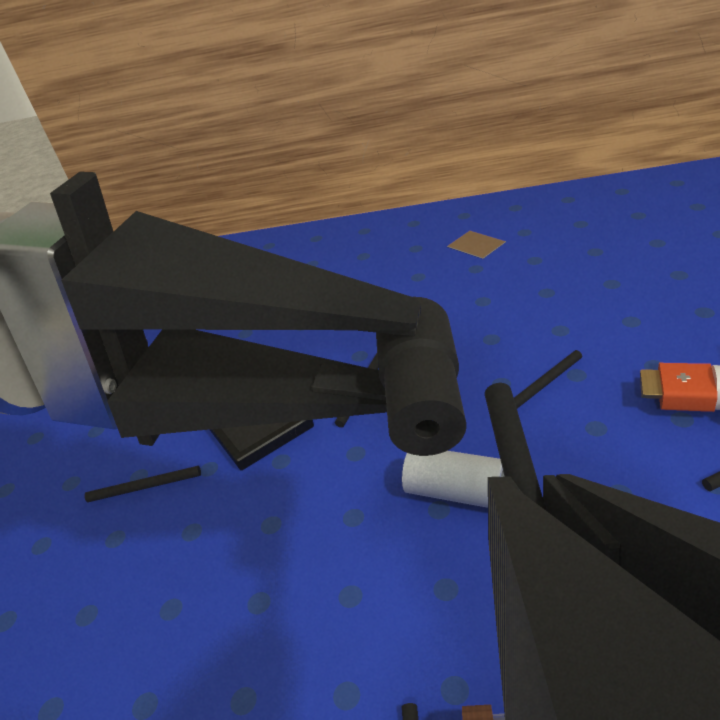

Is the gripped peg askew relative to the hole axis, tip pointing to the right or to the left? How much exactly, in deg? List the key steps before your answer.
Tip at (497, 392)
20 mm back along its center line: (515, 459)
If it were straight, that would be at (516, 456)
The difference has a component of 0.9 px to the left
At about 4.94 px/mm, that's 0.9 / 4.94 = 0.2 mm
Its rear end leans asin(0.2 / 20) = 1° that way, so its tip points to the right
Answer: Right, 1°
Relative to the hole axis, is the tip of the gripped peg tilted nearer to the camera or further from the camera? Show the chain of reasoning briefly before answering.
Tip at (497, 392)
20 mm back along its center line: (515, 459)
If it were straight, that would be at (516, 456)
The difference has a component of 2.6 px further from the camera
At about 3.22 px/mm, that's 2.6 / 3.22 = 0.8 mm
Its rear end leans asin(0.8 / 20) = 2° that way, so its tip points nearer to the camera
Answer: Nearer
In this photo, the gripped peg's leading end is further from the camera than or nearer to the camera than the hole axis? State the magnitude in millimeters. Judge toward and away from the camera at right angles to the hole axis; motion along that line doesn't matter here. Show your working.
Tip at (497, 392), hole at (427, 429)
Gap along the axis ≈ 8.1 mm
Pushed straight in, it lands at (491, 370)
Its miss has a component of 45.7 px nearer to the camera
Scale that way ≈ 2.92 px/mm
Offset = 45.7 / 2.92 = 15.7 mm
Answer: Nearer, 15.7 mm
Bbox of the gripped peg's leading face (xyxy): [484, 382, 511, 401]
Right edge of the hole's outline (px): (439, 426)
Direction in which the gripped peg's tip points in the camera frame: [-0.02, -0.66, 0.75]
